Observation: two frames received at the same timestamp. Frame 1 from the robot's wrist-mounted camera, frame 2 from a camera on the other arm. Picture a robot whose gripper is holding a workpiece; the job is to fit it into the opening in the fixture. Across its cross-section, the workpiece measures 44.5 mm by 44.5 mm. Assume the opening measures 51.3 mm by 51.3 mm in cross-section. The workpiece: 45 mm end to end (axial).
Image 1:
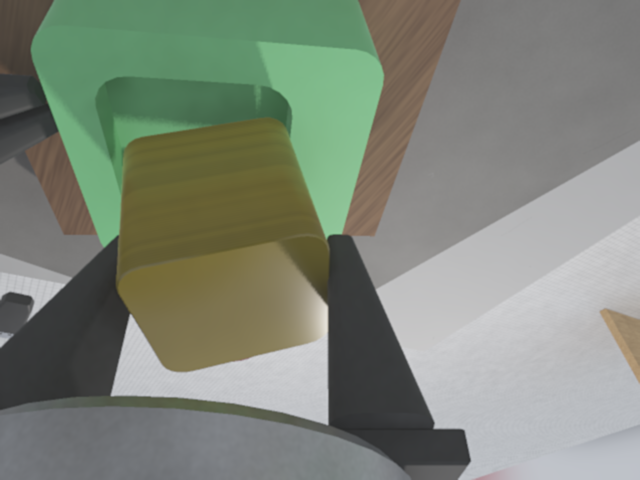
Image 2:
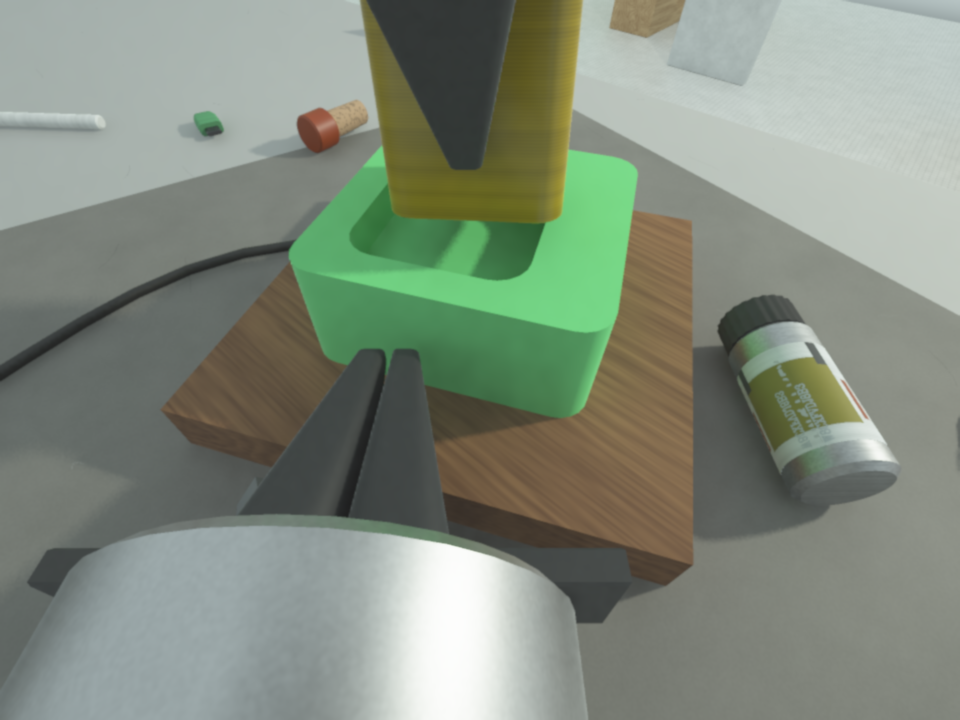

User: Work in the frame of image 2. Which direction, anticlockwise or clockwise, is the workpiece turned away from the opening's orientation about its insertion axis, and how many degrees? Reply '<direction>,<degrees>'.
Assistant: anticlockwise,9

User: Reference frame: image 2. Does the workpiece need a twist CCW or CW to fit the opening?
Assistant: It needs a 9° twist CW.

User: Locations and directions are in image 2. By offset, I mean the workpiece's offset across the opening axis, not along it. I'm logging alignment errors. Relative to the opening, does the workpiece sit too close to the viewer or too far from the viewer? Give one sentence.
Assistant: It sits too far from the viewer.

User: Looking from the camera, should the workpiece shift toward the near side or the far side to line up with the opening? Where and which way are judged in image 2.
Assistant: Near side

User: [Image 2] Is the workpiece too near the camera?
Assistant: No

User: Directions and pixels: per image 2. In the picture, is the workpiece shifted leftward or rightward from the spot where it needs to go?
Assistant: It's shifted rightward.

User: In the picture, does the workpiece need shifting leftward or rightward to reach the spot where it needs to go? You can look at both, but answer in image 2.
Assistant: It needs shifting leftward.

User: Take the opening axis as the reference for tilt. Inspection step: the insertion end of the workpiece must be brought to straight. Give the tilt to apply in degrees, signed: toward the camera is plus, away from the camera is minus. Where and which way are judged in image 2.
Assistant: -9°

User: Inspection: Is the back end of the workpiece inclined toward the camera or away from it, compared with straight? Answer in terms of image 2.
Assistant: The back end is inclined 9° away from the camera.

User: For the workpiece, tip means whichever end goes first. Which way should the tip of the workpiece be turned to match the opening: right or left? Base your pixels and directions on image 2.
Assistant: Left

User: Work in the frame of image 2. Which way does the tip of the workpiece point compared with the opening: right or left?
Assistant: Right

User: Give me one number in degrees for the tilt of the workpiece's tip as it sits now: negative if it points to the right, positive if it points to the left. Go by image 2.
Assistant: -3°
